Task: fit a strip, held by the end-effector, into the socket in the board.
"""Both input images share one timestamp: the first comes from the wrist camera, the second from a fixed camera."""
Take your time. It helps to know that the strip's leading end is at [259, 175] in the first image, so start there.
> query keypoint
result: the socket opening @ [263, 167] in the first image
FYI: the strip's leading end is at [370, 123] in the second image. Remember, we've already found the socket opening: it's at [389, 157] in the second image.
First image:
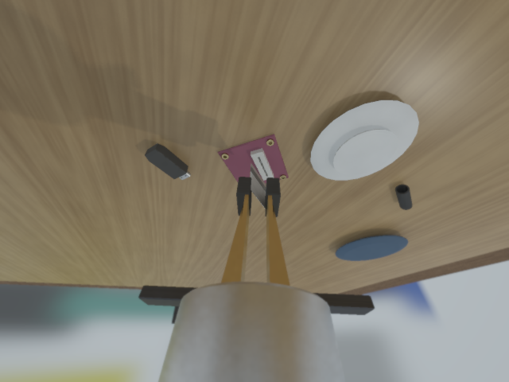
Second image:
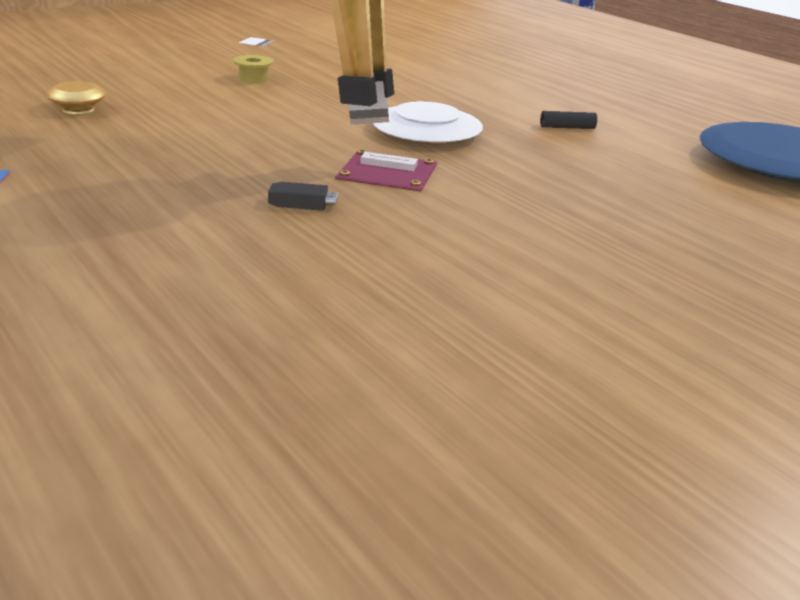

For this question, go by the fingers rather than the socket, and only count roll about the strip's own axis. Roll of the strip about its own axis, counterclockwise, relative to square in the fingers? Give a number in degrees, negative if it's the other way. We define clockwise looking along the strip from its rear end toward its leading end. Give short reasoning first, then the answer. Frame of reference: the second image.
Across its leading end, its midline runs from [351, 124] to [388, 122]
Square in the fingers, that would run from [354, 121] to [385, 125]
So it's rolled about 29° counterclockwise
Final answer: +29
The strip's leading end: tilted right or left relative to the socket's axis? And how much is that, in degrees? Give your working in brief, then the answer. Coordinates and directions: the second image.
Leading end at [370, 123]
10 mm back along its center line: [368, 109]
If it were straight, that would be at [370, 109]
The difference has a component of 2.1 px left
At about 1.45 px/mm, that's 2.1 / 1.45 = 1.4 mm
Its rear end leans asin(1.4 / 10) = 8° that way, so its leading end points right
Final answer: Right, 8 degrees
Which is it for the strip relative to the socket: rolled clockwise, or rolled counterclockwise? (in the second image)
Counterclockwise
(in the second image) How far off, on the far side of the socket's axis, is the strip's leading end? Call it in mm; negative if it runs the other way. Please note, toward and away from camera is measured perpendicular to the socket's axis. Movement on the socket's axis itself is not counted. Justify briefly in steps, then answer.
The second image: leading end at [370, 123], socket at [389, 157]
The first image: leading end at [259, 175], socket at [263, 167]
Let g be the gap along the axis, d the offset away from the second image's camera, and s the offset to the right in the second image
s ≈ -14.7 mm
In the second image it looks 22.8 mm out along the axis: 0.94 g + 0.34 d = 22.8
In the first image it looks -3.9 mm across the axis (right is positive): 0.88 d + 0.47 s = -3.9
Solving: g = 23.0 mm, d = 3.4 mm
Final answer: +3.4
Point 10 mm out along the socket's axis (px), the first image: [263, 174]
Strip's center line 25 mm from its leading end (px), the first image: [258, 196]
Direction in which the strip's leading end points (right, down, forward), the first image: [0.04, -0.70, 0.71]
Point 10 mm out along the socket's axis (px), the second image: [390, 144]
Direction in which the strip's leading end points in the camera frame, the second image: [0.09, 0.88, 0.47]
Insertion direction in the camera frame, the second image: [-0.06, 0.87, 0.49]
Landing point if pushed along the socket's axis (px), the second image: [368, 155]
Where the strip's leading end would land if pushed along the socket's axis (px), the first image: [258, 156]
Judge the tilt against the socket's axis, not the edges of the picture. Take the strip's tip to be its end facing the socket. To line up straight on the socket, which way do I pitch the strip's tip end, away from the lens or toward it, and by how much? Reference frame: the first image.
Toward the lens, 8°
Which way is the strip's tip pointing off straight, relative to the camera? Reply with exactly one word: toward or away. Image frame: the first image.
away
